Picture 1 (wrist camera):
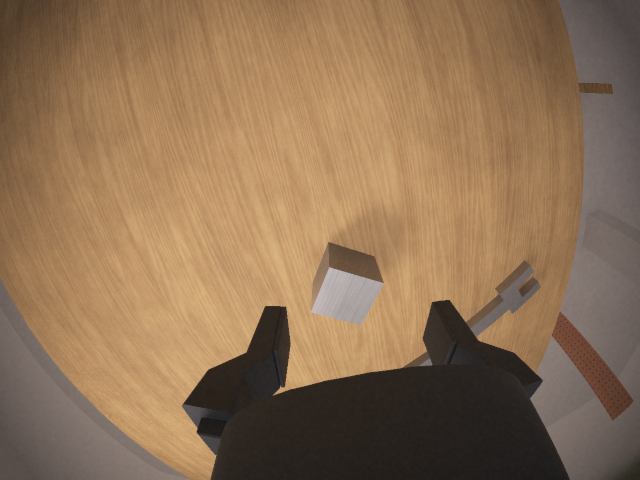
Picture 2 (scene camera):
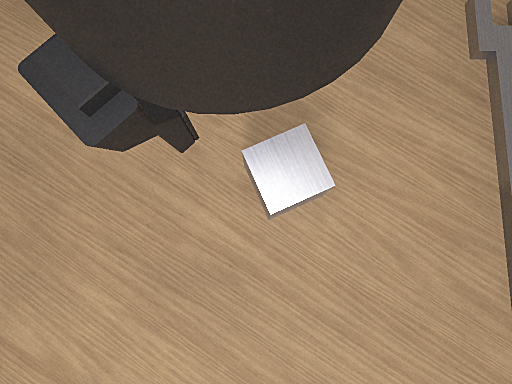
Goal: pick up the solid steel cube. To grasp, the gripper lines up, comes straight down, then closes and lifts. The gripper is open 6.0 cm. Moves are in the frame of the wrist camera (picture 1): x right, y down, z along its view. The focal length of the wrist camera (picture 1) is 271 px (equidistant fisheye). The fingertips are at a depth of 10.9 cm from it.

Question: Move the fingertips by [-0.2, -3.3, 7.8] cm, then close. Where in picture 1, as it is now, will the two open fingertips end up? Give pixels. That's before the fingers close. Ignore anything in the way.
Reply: [297, 244] and [383, 243]

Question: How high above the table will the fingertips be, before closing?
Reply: 2.1 cm

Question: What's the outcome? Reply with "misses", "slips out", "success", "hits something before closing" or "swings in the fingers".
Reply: slips out
